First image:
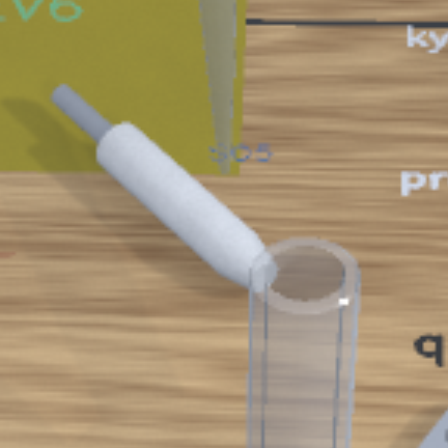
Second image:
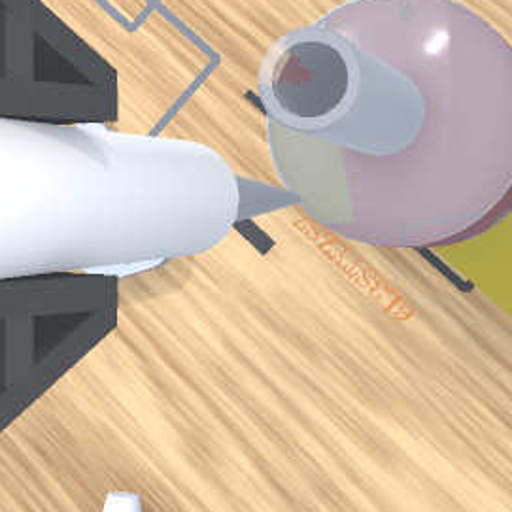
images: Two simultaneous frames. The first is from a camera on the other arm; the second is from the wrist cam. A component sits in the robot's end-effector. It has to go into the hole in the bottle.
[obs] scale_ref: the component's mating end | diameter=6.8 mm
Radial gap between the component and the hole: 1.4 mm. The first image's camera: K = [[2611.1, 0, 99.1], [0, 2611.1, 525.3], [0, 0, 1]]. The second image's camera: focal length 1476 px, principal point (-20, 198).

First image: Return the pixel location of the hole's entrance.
(305, 273)
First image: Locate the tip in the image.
(224, 170)
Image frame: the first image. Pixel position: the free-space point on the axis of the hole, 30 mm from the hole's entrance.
(312, 78)
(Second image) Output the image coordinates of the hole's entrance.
(309, 79)
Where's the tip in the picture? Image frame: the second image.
(295, 198)
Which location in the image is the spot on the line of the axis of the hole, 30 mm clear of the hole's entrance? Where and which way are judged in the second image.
(244, 48)
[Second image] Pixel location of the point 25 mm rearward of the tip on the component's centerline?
(243, 198)
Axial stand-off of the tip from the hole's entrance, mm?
6.1 mm
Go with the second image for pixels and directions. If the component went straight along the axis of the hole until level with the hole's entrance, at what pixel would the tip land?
(307, 200)
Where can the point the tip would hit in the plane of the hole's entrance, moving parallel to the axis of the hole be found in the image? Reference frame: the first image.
(224, 208)
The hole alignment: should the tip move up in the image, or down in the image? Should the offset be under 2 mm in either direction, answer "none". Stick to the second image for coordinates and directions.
up
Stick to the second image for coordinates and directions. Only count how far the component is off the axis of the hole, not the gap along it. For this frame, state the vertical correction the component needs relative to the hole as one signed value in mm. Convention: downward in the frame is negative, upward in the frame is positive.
+15.1 mm
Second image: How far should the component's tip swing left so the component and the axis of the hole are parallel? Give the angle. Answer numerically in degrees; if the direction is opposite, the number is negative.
-1
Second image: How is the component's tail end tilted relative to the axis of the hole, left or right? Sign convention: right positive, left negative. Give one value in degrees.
+1
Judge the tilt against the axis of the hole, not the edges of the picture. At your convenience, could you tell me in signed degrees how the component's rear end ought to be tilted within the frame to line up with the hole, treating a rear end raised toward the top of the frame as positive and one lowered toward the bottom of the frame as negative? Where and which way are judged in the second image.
+2°
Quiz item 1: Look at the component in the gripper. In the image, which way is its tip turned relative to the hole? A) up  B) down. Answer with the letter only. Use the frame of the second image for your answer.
A
